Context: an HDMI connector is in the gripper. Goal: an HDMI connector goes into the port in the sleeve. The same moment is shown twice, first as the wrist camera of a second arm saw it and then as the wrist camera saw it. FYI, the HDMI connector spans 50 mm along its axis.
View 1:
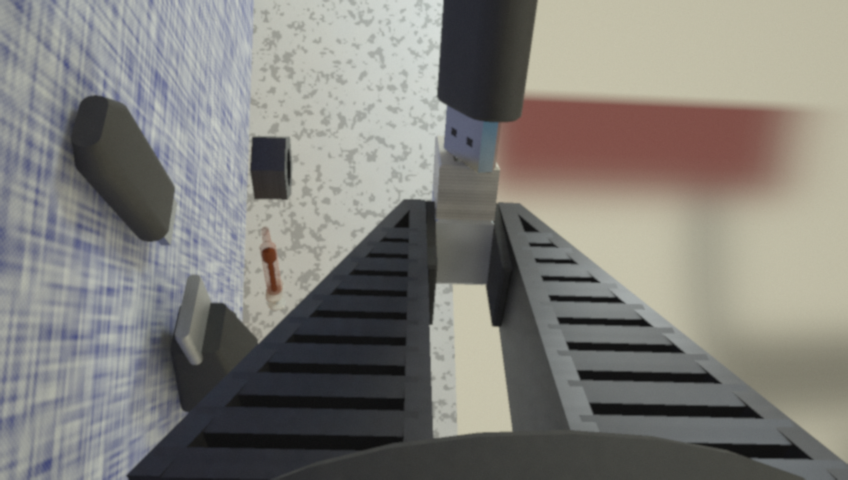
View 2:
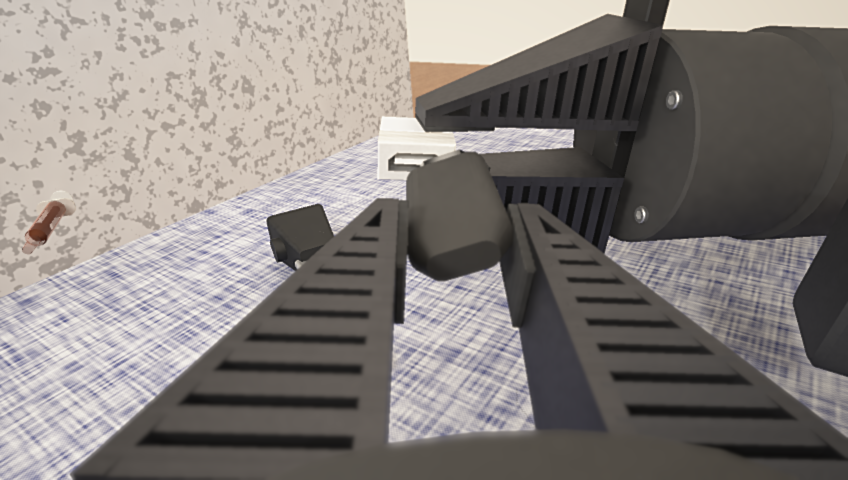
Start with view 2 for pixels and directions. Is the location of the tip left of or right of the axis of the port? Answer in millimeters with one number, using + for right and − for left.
7.1
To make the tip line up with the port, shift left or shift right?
left
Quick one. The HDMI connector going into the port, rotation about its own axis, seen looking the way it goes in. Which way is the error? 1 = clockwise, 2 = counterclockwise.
2
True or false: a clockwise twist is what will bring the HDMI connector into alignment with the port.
True
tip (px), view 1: [470, 160]
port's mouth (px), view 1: [464, 149]
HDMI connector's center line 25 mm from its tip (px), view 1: [486, 4]
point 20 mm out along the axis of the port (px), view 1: [474, 36]
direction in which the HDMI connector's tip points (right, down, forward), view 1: [-0.06, 0.89, 0.45]
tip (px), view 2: [443, 162]
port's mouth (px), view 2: [416, 162]
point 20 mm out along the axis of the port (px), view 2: [417, 194]
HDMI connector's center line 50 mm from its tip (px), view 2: [463, 261]
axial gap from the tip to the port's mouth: 0.2 mm
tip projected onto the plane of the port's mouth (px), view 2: [443, 162]
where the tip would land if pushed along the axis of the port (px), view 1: [470, 161]
